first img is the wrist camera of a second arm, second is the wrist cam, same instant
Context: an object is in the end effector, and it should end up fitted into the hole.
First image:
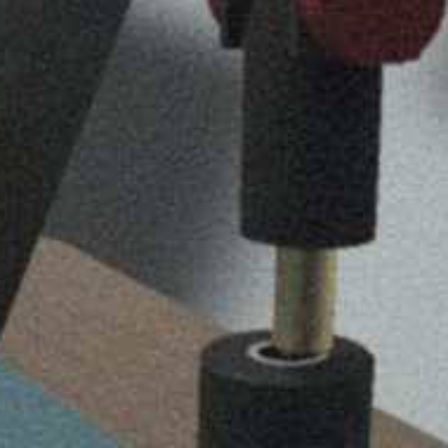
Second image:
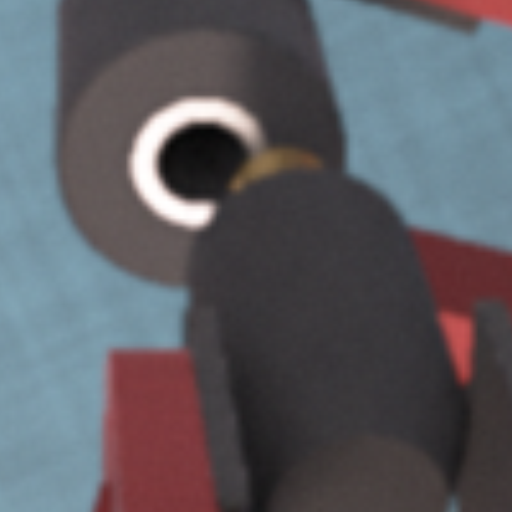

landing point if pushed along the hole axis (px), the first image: (300, 367)
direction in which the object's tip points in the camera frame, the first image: [-0.01, 0.99, 0.16]
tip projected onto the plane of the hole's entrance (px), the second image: (278, 176)
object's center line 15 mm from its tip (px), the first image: (309, 189)
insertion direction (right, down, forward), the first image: [0.00, 0.99, 0.14]
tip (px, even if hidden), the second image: (280, 187)
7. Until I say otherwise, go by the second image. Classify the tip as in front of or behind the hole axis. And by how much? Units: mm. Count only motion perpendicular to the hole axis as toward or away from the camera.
1.7 mm behind
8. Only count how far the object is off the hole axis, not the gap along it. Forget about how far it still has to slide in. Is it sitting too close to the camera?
No
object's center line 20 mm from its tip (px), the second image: (320, 352)
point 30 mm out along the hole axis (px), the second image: (234, 424)
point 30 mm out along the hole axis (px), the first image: (295, 32)
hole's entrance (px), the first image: (287, 352)
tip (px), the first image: (301, 352)
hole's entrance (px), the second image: (202, 162)
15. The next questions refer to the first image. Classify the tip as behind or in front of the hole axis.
in front
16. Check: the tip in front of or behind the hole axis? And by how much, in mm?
4.3 mm in front
